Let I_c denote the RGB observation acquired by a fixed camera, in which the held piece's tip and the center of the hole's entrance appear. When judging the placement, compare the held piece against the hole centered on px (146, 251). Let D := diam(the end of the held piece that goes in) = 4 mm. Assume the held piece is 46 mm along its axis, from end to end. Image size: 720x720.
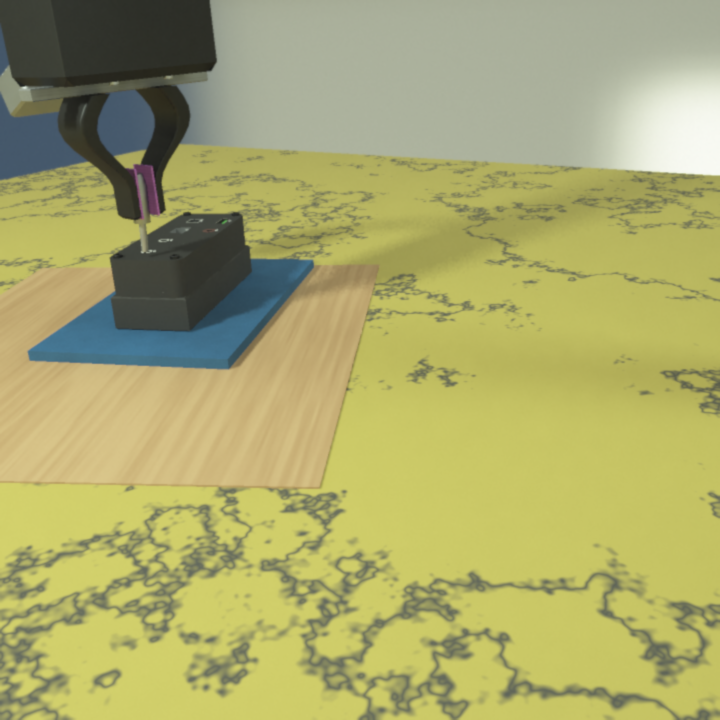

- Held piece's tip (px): (145, 252)
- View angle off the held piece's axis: 74 degrees
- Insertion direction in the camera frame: [0.04, 0.92, 0.40]
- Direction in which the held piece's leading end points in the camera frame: [-0.01, 0.91, 0.41]
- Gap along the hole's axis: 3 mm
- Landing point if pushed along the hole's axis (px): (146, 257)

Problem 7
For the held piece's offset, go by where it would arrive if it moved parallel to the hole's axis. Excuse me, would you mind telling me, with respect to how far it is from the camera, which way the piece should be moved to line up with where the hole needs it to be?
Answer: Farther from the camera

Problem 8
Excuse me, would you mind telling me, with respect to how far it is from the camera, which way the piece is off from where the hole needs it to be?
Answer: Too near the camera

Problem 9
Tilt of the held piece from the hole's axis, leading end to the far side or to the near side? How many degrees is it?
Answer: Far side, 2 degrees

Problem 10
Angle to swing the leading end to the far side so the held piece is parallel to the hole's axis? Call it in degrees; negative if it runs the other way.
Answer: -2

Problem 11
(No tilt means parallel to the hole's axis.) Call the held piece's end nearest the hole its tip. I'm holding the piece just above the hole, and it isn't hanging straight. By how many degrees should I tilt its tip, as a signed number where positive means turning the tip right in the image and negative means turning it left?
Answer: 2°

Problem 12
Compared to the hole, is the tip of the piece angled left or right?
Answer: Left.
